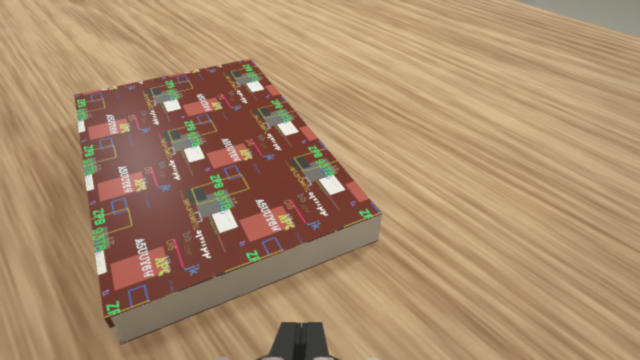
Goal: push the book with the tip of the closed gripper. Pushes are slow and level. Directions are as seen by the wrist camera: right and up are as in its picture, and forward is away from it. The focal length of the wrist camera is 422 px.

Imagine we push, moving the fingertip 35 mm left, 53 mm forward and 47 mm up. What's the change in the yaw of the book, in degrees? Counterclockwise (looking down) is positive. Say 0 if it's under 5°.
0
